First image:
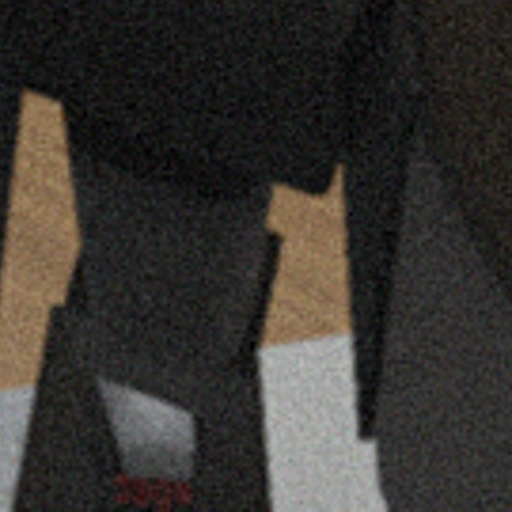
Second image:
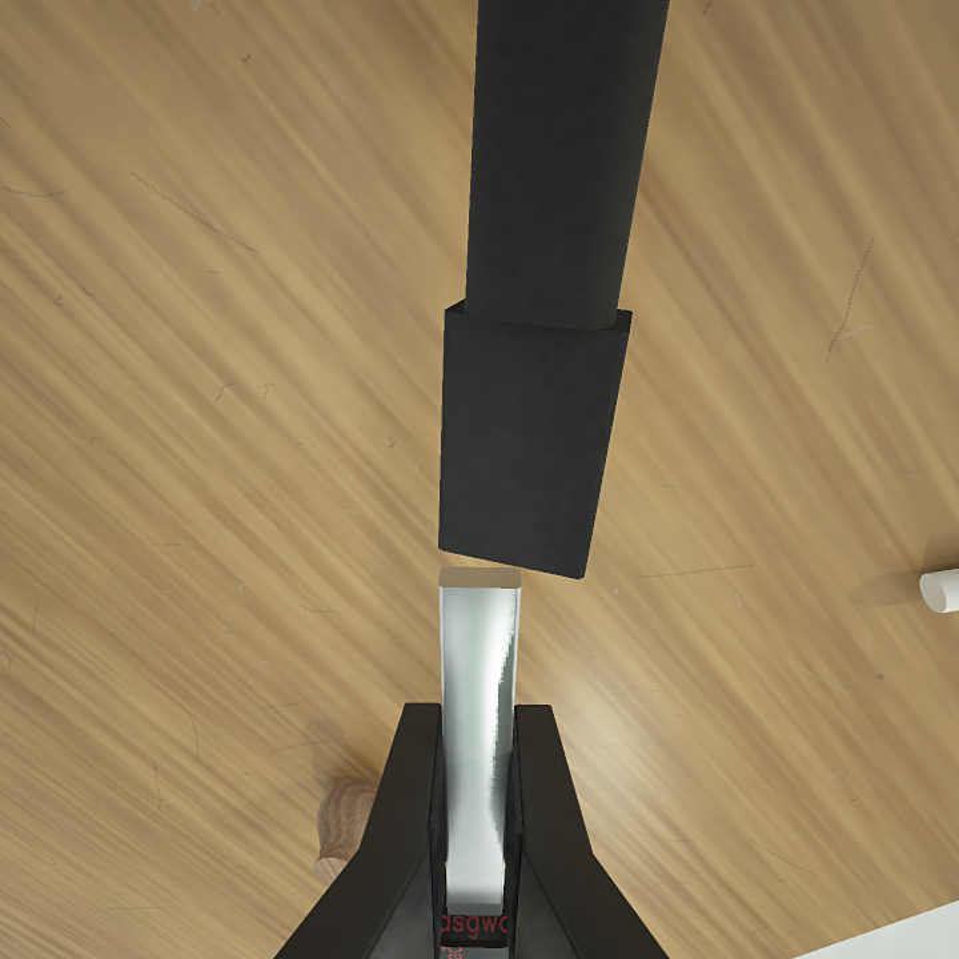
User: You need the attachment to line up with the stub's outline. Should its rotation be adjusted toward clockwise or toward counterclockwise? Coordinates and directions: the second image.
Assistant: It should be adjusted toward counterclockwise.
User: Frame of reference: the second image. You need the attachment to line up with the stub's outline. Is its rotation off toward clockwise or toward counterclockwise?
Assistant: It's off toward clockwise.
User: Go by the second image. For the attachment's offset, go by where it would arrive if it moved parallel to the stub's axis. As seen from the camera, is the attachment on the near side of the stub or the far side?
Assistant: near
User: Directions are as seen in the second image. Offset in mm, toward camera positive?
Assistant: 1.8 mm
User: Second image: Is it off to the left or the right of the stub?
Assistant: right
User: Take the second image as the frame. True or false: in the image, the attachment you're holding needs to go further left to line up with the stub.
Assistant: True
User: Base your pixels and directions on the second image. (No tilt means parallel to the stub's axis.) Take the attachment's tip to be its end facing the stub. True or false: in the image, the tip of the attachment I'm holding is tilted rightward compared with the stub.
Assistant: False
